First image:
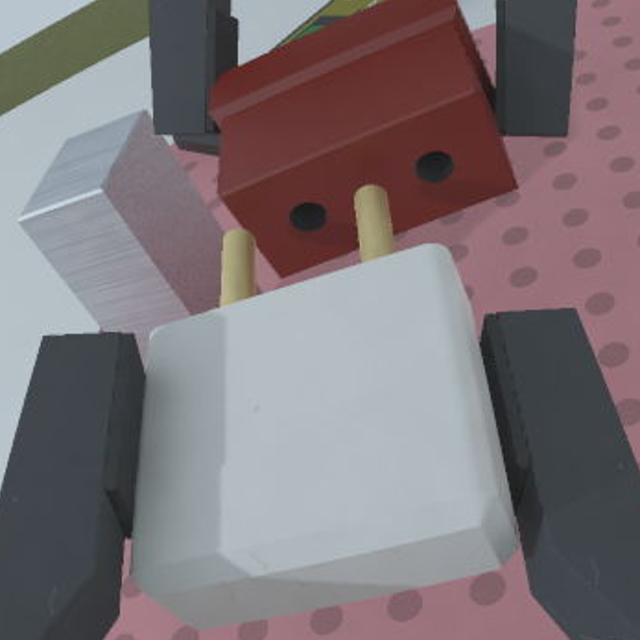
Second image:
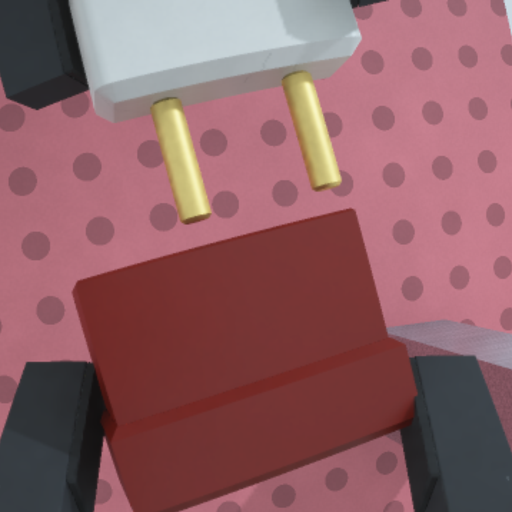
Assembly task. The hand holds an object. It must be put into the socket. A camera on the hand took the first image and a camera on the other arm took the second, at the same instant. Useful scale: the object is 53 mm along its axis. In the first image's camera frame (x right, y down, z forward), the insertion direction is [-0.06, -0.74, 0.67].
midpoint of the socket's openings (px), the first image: (370, 192)
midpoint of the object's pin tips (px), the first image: (303, 216)
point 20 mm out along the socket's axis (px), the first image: (385, 297)
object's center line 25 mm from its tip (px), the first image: (311, 361)
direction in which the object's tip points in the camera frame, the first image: [-0.06, -0.74, 0.67]
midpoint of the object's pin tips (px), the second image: (263, 203)
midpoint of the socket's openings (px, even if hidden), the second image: (205, 248)
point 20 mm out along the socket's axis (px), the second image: (168, 112)
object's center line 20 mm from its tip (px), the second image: (226, 68)
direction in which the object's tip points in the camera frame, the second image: [0.26, 0.96, 0.13]
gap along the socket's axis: 3.7 mm
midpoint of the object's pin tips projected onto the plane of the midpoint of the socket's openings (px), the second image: (271, 229)
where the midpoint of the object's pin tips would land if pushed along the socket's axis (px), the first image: (302, 199)
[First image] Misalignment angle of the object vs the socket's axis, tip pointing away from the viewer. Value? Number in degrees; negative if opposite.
-0.3
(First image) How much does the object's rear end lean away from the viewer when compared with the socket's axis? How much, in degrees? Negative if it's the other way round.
0.3
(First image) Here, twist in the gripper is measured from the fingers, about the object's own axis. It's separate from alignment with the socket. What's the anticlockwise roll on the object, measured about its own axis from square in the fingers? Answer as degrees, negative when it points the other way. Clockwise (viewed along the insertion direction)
19.9
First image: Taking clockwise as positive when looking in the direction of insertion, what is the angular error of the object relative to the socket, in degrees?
4.8°
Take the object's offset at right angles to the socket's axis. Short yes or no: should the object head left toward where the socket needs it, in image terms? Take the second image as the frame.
Yes
